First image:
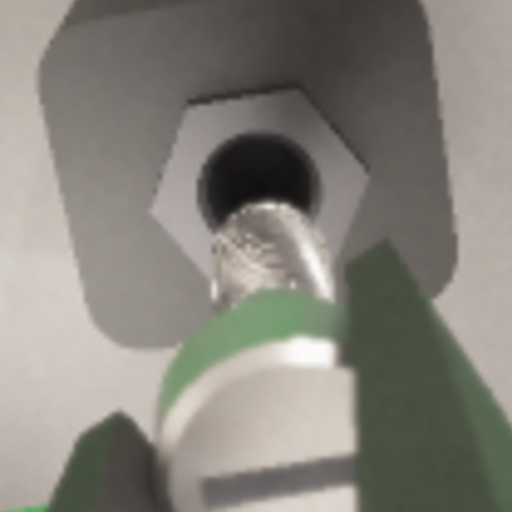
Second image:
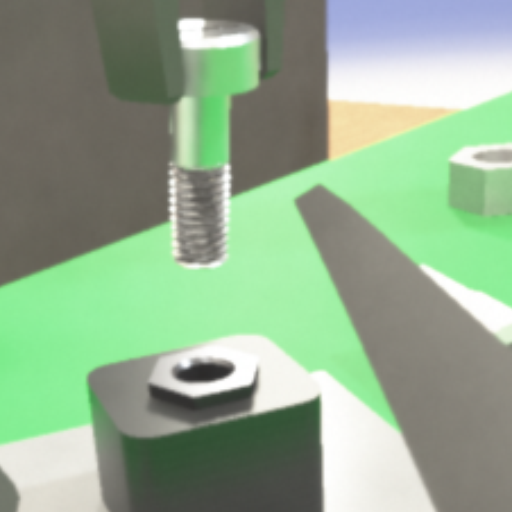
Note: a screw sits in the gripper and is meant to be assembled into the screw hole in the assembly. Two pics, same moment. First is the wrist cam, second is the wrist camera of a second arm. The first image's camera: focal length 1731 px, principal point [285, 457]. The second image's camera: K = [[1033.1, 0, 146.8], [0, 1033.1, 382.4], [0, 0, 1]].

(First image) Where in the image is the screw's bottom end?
[267, 254]
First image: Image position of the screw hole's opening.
[259, 193]
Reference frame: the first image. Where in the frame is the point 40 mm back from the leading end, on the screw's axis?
[292, 438]
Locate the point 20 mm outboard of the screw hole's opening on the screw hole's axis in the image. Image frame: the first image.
[256, 248]
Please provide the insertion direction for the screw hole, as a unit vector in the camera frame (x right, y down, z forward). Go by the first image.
[0.00, -0.42, 0.91]
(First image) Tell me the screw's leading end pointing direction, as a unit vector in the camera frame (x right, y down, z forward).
[-0.06, -0.48, 0.88]
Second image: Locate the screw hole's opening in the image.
[203, 369]
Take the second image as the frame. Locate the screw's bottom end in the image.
[200, 260]
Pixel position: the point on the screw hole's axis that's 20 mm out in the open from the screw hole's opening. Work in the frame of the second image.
[197, 284]
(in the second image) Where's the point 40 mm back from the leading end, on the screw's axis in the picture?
[199, 66]
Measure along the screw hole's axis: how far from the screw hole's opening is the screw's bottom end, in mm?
25.0 mm
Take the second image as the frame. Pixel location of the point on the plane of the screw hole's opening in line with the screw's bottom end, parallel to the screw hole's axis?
[208, 367]
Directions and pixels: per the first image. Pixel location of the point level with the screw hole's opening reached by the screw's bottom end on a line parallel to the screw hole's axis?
[269, 185]
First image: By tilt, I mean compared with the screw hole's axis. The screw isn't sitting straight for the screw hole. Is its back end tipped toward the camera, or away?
Away
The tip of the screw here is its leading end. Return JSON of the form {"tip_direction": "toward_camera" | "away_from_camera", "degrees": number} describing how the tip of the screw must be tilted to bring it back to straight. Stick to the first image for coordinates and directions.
{"tip_direction": "away_from_camera", "degrees": 4}
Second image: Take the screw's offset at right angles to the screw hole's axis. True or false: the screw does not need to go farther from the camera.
True
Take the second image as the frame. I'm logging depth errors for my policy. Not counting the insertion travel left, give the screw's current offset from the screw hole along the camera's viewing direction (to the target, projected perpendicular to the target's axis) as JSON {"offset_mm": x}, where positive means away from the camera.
{"offset_mm": 1.1}
